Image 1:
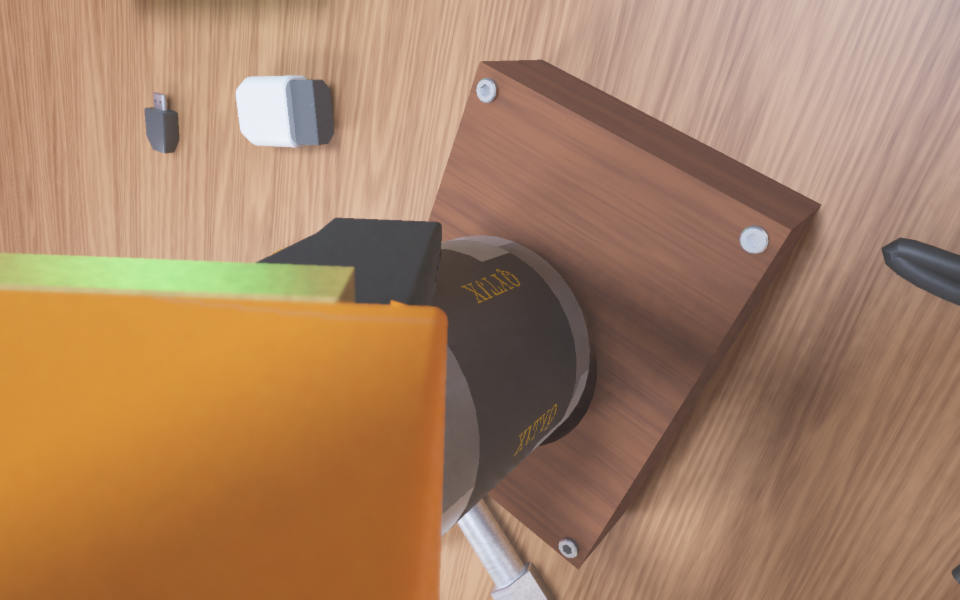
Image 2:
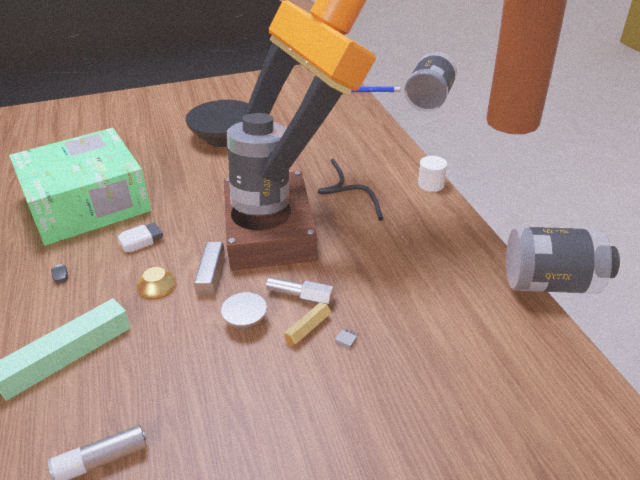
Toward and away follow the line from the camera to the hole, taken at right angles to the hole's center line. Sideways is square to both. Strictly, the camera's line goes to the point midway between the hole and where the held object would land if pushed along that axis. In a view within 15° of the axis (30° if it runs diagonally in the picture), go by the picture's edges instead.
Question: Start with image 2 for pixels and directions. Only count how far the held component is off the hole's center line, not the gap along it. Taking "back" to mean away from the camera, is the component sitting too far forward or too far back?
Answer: too far back
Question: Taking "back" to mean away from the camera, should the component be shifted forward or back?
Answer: forward
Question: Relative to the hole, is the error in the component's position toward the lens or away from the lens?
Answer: Away from the lens
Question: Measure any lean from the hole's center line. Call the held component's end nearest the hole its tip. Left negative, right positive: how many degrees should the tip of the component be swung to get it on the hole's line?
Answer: 3.9°
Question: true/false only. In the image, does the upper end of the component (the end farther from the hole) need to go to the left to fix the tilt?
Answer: true
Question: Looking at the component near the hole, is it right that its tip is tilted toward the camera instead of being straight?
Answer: Yes
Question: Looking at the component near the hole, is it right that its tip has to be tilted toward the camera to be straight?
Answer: No
